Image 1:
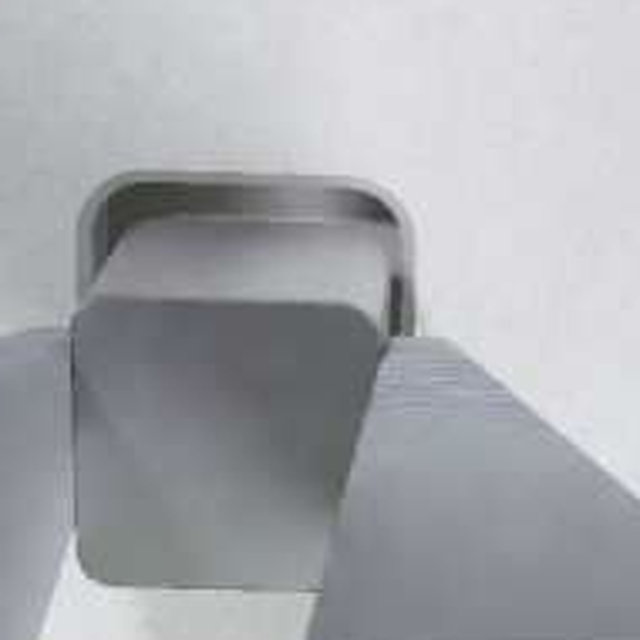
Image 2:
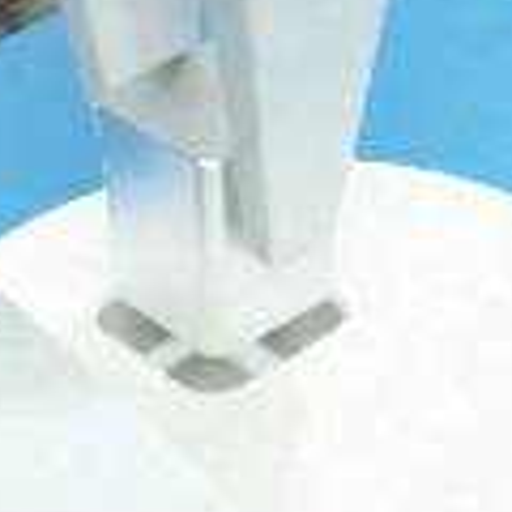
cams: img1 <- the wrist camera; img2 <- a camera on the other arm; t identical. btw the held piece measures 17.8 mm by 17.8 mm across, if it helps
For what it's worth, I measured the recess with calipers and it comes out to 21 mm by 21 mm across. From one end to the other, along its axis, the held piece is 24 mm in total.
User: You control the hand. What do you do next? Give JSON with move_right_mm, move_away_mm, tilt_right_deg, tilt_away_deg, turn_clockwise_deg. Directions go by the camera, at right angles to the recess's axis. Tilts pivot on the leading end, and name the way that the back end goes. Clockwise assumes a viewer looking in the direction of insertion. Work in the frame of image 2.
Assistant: {"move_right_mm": -0.5, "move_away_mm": 0.7, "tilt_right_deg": 0, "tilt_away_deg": 0, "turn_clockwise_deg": 0}
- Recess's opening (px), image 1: (246, 340)
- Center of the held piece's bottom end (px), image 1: (255, 352)
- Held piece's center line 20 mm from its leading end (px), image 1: (230, 430)
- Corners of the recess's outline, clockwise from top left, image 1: (88, 182), (403, 191), (398, 492), (94, 484)
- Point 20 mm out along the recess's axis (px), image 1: (220, 416)
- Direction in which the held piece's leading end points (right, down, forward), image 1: [-0.02, -0.32, 0.95]
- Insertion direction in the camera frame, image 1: [-0.02, -0.32, 0.95]
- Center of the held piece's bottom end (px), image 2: (222, 289)
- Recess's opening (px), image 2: (218, 308)
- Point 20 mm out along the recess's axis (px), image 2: (211, 151)
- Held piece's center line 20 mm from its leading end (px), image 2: (216, 128)
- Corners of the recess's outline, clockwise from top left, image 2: (81, 307), (227, 227), (357, 310), (209, 397)
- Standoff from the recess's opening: 3.1 mm
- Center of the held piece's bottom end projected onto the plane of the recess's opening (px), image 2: (223, 312)
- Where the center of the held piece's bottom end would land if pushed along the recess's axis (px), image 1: (259, 341)
